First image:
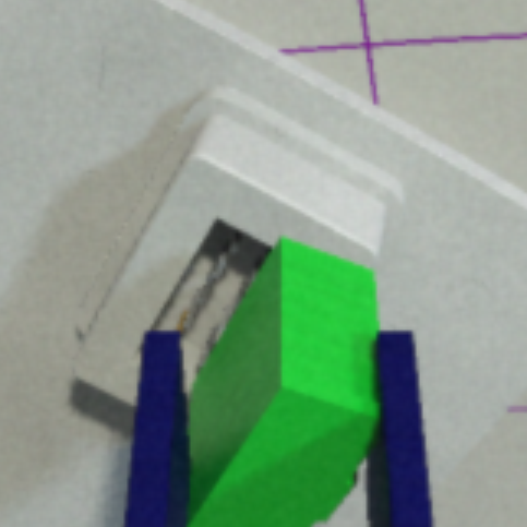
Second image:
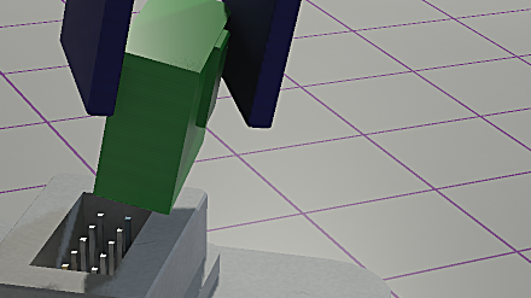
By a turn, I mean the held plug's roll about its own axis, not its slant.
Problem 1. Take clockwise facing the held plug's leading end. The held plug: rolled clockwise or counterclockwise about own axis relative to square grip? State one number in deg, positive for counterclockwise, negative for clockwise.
25

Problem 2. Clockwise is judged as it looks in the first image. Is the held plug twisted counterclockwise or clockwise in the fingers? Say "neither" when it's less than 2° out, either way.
Clockwise
